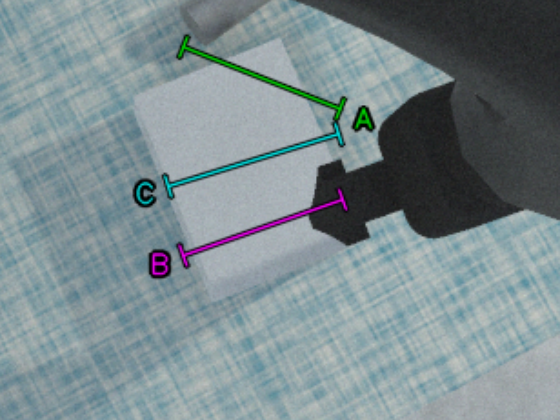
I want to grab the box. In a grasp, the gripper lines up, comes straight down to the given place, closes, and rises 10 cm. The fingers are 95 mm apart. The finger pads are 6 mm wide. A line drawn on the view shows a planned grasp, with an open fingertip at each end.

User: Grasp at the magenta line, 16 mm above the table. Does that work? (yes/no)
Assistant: yes
